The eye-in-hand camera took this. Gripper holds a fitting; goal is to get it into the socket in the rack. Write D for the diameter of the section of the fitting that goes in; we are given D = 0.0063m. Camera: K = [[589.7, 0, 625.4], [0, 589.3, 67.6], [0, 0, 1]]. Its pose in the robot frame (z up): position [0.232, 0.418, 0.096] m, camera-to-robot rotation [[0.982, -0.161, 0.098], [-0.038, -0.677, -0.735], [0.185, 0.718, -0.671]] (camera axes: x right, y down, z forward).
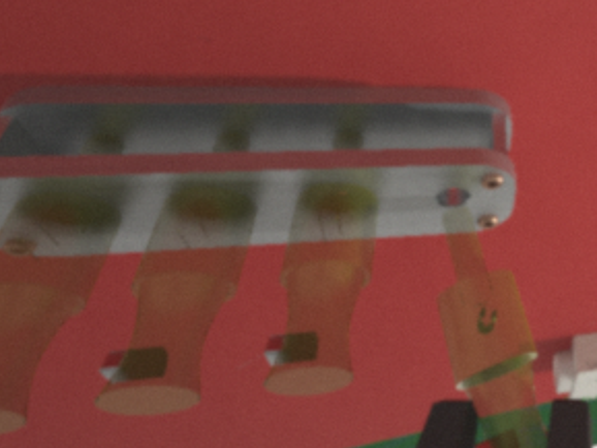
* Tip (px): [455, 213]
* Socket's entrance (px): [453, 198]
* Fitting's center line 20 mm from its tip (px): [479, 301]
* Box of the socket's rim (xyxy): [436, 189, 469, 206]
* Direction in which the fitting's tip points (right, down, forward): [-0.38, -0.78, 0.49]
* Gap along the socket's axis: 2.7 mm
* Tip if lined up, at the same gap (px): [453, 208]

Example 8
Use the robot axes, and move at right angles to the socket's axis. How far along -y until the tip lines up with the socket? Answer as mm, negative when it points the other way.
-2.2

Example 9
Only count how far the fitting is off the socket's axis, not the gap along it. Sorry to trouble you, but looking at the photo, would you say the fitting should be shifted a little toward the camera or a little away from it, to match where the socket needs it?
toward

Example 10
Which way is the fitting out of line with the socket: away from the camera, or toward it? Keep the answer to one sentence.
It is out of line away from the camera.

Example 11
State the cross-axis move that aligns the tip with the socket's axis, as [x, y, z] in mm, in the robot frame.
[0.0, 2.2, 0.0]

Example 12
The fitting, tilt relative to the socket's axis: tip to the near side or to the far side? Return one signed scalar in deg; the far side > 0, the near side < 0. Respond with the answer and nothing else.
-7

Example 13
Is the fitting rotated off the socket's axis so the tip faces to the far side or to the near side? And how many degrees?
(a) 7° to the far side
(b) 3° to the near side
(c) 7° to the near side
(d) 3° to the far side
c

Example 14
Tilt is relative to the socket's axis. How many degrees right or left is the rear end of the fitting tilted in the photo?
14° right.

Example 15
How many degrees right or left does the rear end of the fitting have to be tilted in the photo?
14° left.

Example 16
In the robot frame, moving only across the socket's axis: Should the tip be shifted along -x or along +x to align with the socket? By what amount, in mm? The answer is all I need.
0.0 mm

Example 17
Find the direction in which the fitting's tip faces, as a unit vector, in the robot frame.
[-0.20, 0.18, -0.96]

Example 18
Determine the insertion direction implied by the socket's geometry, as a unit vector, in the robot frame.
[0.00, 0.00, -1.00]
